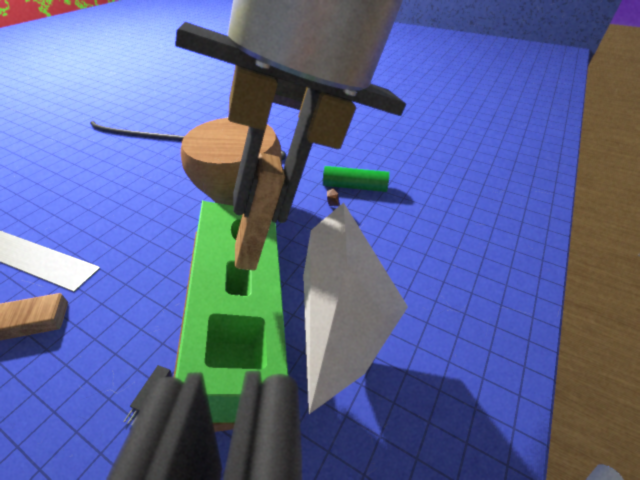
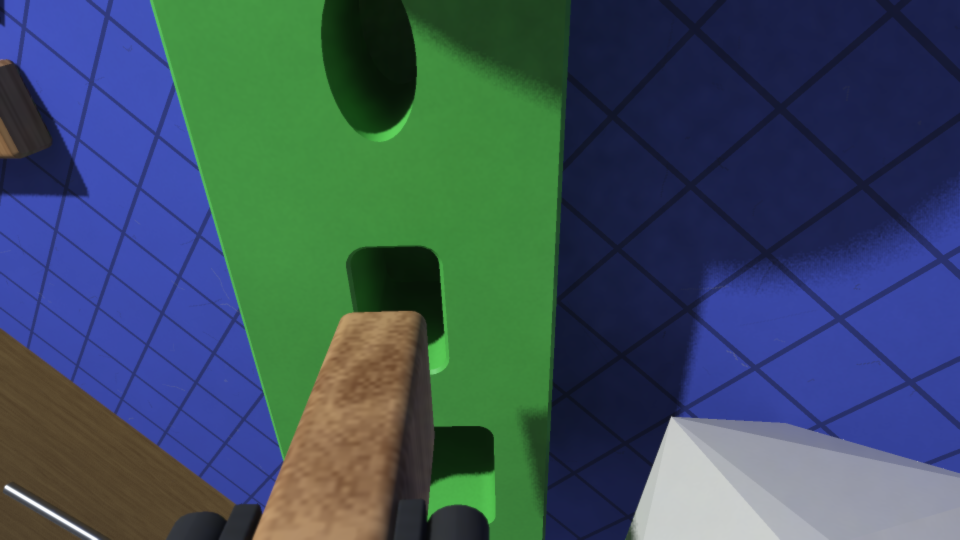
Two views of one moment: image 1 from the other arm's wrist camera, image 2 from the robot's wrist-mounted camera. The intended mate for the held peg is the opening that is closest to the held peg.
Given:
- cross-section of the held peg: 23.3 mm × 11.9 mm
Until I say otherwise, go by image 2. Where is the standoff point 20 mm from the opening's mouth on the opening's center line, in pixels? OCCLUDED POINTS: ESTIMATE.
(384, 399)
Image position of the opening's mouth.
(400, 315)
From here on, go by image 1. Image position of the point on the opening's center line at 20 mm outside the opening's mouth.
(245, 255)
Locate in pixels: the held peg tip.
(245, 257)
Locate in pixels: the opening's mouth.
(238, 277)
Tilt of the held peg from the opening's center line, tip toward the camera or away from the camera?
toward
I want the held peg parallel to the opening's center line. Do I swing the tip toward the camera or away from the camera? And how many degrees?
7° away
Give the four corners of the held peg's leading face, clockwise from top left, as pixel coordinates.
(236, 245), (252, 247), (254, 270), (236, 268)
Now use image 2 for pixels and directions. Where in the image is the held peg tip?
(389, 378)
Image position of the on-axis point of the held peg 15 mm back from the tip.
(374, 449)
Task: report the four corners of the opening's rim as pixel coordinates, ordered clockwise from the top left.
(346, 250), (437, 248), (446, 371), (367, 373)
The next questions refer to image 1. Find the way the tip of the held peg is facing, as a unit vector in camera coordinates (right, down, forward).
[-0.31, 0.79, 0.53]
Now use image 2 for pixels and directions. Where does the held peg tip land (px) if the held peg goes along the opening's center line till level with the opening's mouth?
(402, 309)
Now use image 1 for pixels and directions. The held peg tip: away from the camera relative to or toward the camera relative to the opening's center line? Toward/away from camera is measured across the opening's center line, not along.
away
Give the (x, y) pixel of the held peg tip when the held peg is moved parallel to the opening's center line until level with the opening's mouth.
(239, 276)
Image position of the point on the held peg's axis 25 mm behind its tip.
(255, 222)
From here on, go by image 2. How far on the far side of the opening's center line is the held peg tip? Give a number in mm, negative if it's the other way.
-1
